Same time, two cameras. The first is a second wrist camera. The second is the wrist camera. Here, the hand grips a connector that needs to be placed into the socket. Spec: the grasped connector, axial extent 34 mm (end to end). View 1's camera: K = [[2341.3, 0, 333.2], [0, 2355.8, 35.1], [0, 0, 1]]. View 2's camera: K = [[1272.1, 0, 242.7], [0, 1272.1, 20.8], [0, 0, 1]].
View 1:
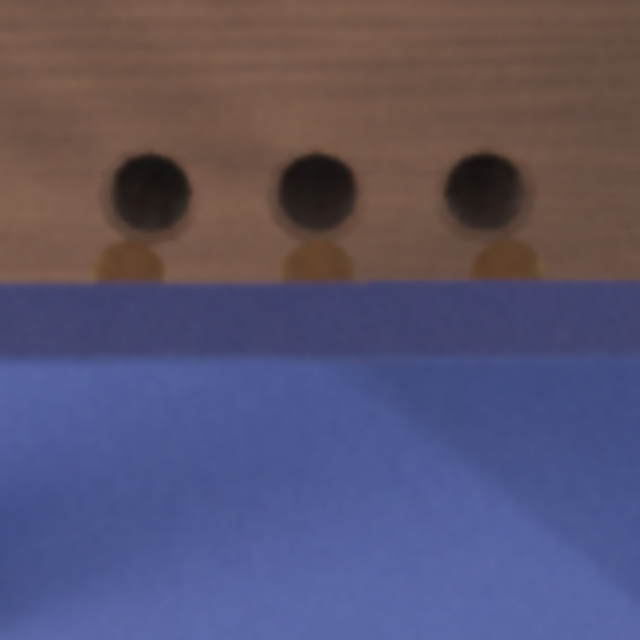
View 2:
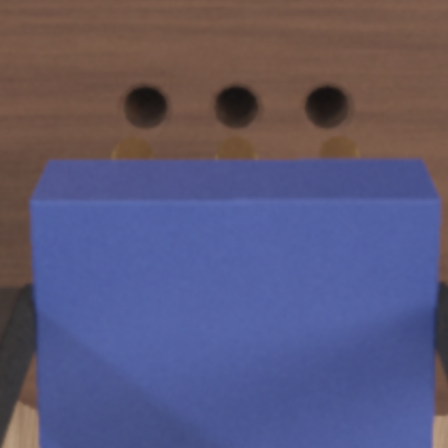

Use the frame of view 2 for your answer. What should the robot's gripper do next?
It's lined up and straight, so push it straight in.

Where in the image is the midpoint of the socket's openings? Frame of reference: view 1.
(318, 275)

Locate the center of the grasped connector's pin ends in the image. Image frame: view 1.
(318, 366)

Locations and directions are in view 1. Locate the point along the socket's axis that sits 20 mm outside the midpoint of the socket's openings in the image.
(318, 371)

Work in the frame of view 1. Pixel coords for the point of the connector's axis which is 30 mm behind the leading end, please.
(320, 566)

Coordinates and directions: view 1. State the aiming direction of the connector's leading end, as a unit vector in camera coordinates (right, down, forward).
[-0.01, -0.20, 0.98]

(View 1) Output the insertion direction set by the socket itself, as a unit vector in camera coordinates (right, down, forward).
[-0.01, -0.20, 0.98]

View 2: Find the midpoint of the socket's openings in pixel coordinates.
(236, 152)

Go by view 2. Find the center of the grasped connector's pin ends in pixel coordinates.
(236, 204)

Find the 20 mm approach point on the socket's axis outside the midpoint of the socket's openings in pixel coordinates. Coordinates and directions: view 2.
(236, 204)

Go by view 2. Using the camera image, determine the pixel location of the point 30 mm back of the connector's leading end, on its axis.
(235, 313)

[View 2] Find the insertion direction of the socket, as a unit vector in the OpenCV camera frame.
[-0.01, -0.20, 0.98]

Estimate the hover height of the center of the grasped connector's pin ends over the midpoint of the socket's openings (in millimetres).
19.5 mm

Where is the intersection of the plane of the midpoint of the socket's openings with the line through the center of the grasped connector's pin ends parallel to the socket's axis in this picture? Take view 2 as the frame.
(236, 154)

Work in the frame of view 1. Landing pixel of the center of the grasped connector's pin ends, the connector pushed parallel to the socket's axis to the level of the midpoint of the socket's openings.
(318, 273)

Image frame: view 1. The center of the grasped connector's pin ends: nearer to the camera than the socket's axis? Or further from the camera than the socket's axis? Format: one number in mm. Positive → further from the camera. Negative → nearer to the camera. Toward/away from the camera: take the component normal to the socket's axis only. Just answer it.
-0.2
